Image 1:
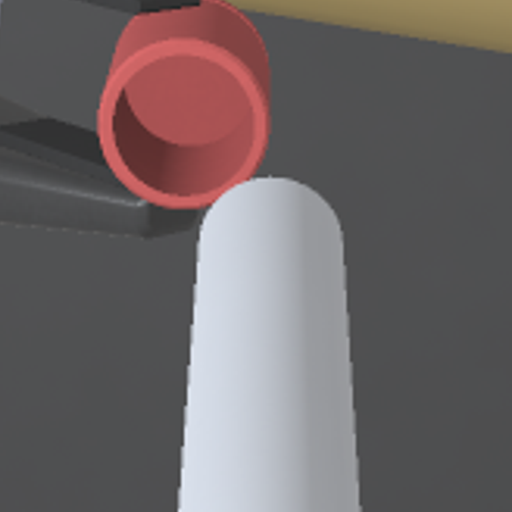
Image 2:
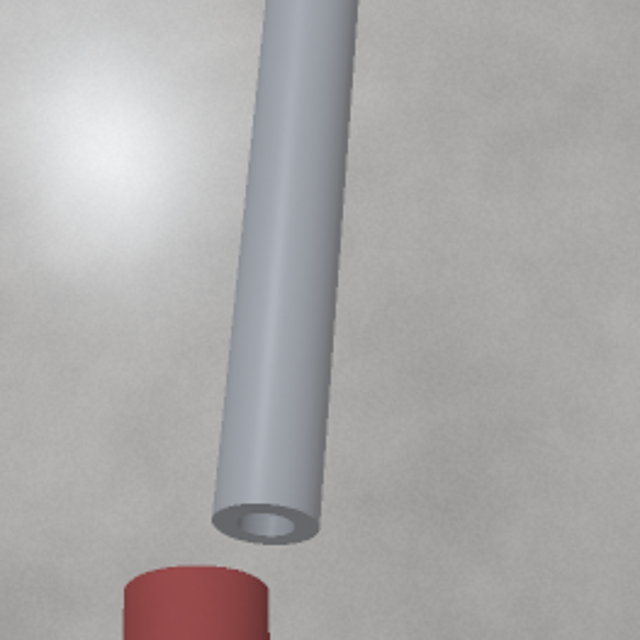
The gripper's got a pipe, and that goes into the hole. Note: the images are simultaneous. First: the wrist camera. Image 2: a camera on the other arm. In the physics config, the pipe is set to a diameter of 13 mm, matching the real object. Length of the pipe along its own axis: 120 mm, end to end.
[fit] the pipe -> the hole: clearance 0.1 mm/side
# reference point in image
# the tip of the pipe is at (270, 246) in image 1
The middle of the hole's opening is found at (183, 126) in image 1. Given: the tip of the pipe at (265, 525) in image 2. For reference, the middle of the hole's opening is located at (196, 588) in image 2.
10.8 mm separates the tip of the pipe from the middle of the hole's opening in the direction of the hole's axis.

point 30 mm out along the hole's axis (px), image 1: (172, 211)
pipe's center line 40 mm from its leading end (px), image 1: (269, 443)
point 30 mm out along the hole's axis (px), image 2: (196, 348)
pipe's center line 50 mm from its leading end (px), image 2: (296, 174)
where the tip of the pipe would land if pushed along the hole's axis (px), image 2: (267, 611)
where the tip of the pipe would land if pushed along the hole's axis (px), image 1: (270, 214)

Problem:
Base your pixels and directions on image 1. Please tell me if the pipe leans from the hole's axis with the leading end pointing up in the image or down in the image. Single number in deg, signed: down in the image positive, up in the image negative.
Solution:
-6

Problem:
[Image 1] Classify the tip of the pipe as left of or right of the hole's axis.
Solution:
right

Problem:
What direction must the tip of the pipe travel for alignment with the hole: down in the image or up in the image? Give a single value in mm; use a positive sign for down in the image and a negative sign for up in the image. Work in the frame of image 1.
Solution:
-8.3

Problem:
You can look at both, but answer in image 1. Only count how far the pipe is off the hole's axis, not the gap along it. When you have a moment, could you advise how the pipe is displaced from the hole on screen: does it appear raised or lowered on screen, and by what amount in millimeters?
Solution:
Lowered, 8.3 mm
